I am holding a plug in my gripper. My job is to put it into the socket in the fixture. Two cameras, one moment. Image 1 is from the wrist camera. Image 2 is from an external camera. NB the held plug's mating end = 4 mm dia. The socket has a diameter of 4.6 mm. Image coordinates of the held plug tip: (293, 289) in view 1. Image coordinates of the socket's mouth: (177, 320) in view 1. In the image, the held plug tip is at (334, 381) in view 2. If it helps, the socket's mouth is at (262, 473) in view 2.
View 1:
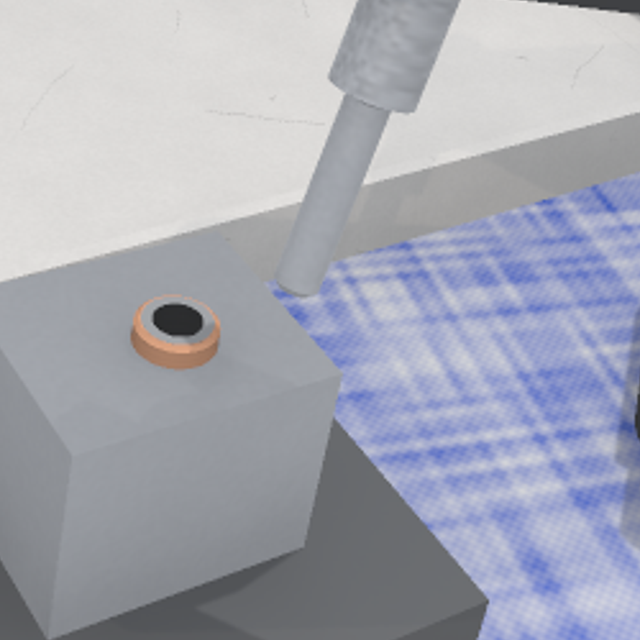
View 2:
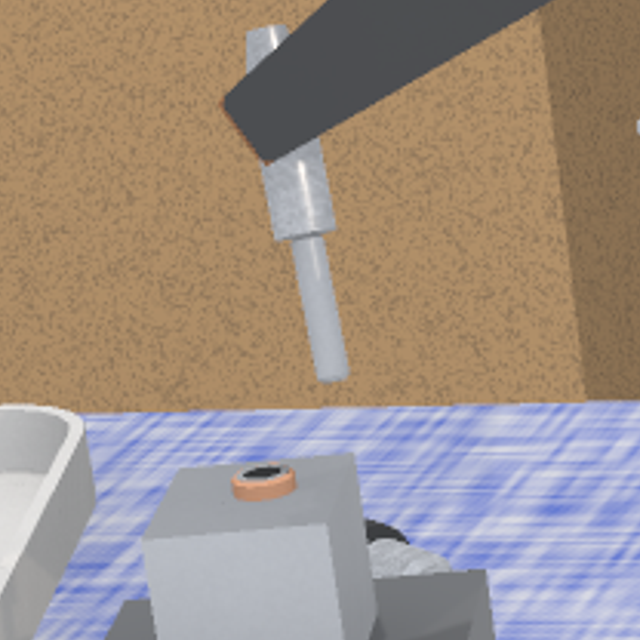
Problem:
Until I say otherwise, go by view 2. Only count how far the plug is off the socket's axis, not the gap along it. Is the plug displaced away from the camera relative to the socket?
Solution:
Yes

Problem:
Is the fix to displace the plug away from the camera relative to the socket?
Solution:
No

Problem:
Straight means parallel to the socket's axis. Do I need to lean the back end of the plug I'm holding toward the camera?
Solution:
Yes.

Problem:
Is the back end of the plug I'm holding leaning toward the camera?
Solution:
No.
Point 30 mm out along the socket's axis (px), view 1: (226, 24)
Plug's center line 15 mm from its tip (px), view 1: (358, 126)
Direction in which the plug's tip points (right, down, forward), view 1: [-0.35, 0.91, 0.22]
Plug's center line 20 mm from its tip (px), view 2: (302, 218)
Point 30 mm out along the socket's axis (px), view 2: (225, 233)
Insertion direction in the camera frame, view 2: [0.12, 0.94, 0.32]
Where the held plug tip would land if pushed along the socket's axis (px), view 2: (345, 454)
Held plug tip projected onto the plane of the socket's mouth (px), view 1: (276, 376)
